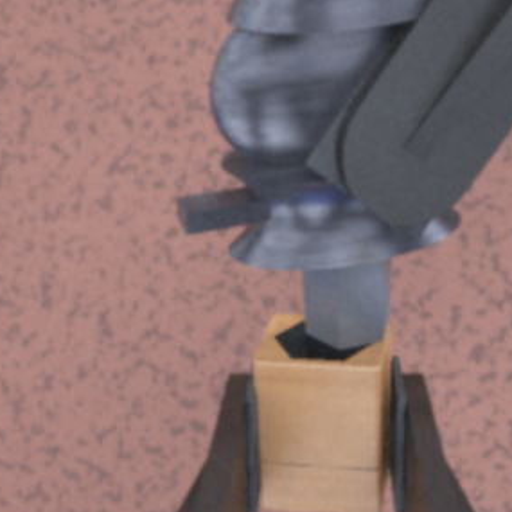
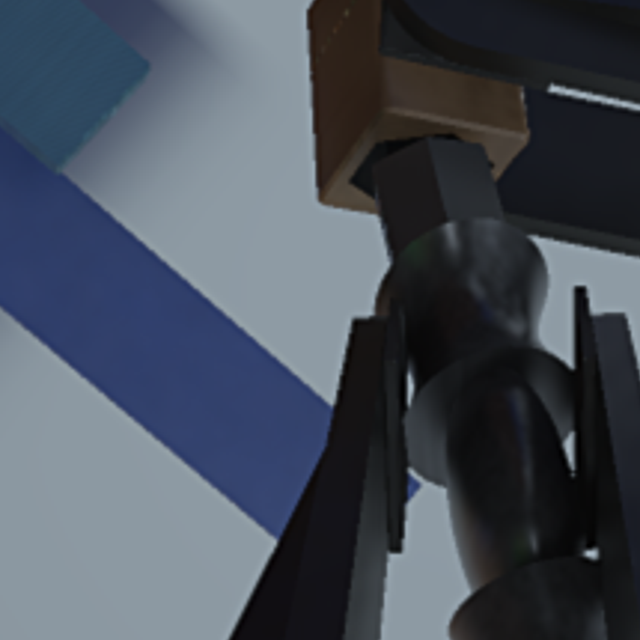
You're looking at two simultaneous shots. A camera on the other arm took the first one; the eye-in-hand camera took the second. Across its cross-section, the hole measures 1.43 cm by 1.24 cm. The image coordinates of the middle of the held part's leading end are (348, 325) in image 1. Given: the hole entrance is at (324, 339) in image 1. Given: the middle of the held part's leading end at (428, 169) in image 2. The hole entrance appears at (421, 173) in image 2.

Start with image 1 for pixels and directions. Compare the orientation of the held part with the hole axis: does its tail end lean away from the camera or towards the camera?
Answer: Towards

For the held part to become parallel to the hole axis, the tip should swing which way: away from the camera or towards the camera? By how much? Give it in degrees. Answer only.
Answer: Towards, 8 deg

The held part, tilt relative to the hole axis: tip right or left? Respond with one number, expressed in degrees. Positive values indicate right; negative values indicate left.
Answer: 0

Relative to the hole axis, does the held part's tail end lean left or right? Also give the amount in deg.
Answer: 0 deg

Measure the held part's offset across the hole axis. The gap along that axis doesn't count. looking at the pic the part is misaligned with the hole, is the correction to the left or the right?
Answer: to the left

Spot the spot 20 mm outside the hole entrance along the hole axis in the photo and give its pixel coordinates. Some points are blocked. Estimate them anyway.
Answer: (321, 200)

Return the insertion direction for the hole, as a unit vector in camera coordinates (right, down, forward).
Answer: [0.02, 0.89, 0.45]

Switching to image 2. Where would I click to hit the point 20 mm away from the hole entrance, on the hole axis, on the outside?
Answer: (438, 357)

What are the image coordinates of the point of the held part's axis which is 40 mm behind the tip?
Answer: (527, 569)

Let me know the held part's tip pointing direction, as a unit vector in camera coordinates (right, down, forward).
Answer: [-0.23, -0.87, 0.43]

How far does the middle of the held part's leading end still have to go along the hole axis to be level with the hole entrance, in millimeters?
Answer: 1.8 mm

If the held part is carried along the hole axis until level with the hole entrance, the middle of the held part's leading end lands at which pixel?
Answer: (426, 153)

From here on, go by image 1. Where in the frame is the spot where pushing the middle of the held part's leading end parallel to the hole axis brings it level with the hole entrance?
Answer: (348, 337)

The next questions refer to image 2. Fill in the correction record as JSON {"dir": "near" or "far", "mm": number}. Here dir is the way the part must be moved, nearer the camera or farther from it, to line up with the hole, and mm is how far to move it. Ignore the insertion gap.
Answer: {"dir": "far", "mm": 3.3}

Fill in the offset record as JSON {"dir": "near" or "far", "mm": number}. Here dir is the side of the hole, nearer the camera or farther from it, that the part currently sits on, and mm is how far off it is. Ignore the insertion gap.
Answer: {"dir": "near", "mm": 3.3}
